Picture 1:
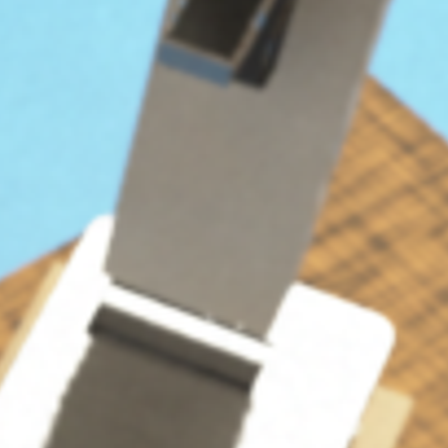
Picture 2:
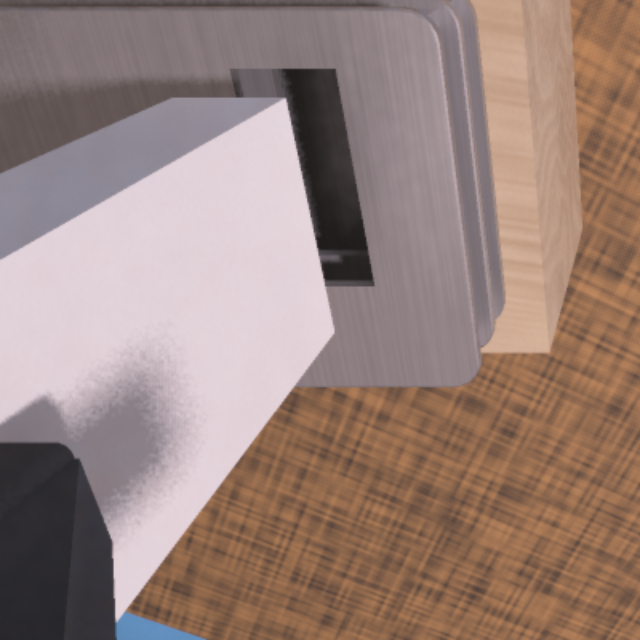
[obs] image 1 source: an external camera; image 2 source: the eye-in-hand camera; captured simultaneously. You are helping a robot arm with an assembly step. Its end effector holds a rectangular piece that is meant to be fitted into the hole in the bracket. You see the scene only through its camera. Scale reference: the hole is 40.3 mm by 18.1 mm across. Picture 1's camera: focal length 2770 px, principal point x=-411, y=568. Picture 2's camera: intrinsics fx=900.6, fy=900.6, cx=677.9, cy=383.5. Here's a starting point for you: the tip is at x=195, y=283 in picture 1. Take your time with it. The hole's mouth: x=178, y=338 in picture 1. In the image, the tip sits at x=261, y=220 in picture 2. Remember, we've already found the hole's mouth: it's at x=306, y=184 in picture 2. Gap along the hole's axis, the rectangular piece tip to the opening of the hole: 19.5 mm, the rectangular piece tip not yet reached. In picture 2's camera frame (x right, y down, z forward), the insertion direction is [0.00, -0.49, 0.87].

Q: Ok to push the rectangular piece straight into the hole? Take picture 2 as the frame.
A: Yes. It's lined up and straight, so push it straight in.
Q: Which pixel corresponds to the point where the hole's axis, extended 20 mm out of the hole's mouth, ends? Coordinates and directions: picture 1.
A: x=196, y=281
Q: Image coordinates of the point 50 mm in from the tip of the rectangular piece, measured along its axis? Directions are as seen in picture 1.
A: x=242, y=124
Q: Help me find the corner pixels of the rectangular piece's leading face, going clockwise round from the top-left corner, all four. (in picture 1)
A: x=127, y=230, x=287, y=290, x=264, y=337, x=103, y=275
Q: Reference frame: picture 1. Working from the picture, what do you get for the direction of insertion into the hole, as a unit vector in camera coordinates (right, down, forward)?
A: [-0.01, 0.56, 0.83]
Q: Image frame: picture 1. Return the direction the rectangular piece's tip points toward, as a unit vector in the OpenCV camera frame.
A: [-0.01, 0.56, 0.83]
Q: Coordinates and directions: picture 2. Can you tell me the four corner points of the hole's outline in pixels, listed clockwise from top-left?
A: x=229, y=68, x=335, y=68, x=374, y=286, x=281, y=286
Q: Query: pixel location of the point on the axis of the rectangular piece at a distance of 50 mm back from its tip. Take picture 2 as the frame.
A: x=85, y=366
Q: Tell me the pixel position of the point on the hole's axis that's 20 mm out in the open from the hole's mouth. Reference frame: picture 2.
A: x=262, y=221
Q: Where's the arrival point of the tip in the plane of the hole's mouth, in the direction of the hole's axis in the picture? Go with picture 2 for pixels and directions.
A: x=305, y=184
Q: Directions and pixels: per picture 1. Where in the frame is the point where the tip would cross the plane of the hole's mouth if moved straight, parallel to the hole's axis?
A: x=178, y=339
